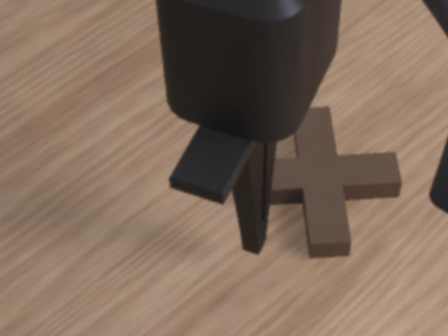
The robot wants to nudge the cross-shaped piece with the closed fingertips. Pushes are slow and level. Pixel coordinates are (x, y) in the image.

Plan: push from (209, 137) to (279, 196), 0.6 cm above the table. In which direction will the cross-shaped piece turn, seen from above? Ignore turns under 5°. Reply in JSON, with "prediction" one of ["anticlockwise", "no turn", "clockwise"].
{"prediction": "anticlockwise"}
